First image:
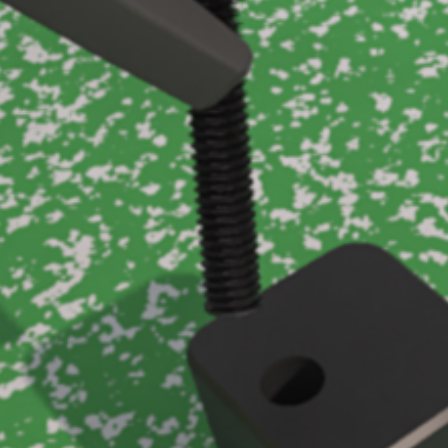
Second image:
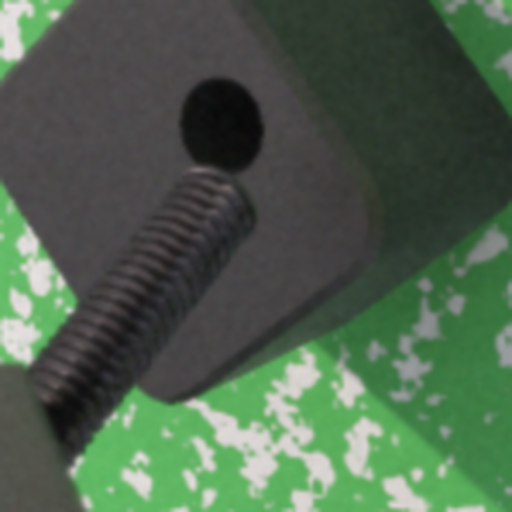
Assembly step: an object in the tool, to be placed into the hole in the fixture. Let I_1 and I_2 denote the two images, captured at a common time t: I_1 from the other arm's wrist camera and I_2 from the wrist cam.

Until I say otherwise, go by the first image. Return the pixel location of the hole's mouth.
(292, 380)
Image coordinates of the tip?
(233, 309)
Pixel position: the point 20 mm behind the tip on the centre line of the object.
(224, 191)
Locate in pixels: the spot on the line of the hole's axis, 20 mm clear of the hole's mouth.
(272, 300)
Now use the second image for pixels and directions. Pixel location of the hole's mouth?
(221, 127)
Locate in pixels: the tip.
(219, 199)
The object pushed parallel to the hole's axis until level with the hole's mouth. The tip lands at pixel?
(283, 176)
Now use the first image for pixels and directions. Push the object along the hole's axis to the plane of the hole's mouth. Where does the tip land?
(248, 360)
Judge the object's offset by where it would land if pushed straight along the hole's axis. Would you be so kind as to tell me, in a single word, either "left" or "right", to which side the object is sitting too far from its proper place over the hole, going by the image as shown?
left
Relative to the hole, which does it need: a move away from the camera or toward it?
toward
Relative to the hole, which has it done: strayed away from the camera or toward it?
away
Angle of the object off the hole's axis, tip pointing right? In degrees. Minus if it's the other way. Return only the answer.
-10.2
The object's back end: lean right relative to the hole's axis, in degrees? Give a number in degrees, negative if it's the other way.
10.2
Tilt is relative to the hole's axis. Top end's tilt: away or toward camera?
away
